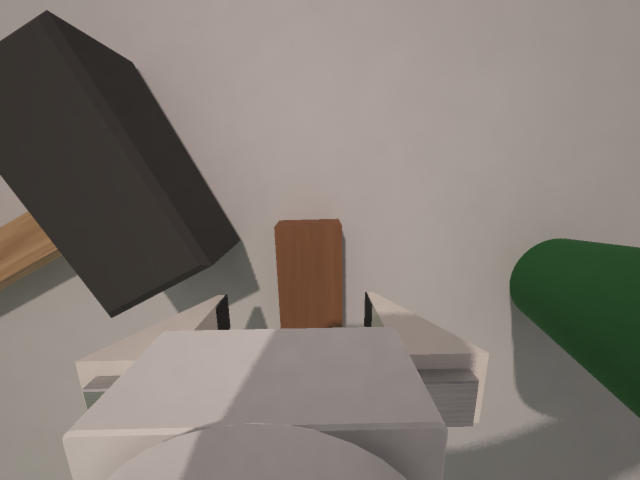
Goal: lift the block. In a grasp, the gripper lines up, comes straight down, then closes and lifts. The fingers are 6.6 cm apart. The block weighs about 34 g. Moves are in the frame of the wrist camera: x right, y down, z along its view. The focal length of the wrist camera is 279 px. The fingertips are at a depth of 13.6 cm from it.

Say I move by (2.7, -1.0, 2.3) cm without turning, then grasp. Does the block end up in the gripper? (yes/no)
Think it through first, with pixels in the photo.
Open fingertips: (289, 284) and (405, 282)
Their height above the table: 1.4 cm
Way in: a finger hits the block at (288, 304).
Answer: no

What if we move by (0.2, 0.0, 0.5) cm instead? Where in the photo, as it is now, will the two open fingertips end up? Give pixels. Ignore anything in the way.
(235, 308) and (366, 306)

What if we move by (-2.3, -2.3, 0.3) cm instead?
(184, 263) and (316, 261)
